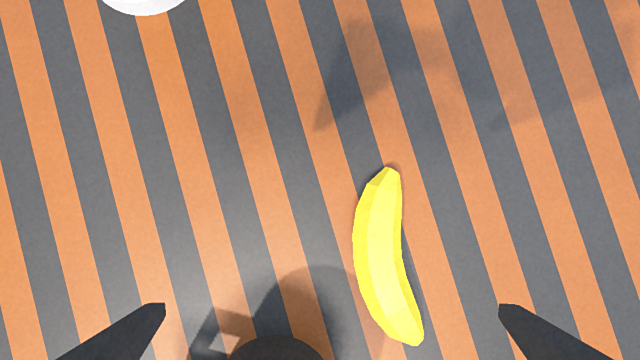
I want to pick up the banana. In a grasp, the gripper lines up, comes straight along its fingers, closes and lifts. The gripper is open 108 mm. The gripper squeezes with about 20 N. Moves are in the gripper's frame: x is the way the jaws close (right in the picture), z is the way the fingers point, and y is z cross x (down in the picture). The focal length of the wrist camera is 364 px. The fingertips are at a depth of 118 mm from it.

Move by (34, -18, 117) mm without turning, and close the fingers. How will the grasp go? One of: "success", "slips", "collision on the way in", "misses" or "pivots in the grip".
misses

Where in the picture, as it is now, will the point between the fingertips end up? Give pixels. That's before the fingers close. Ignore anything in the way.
(381, 182)

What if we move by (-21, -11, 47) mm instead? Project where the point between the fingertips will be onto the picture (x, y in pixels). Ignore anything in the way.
(282, 228)
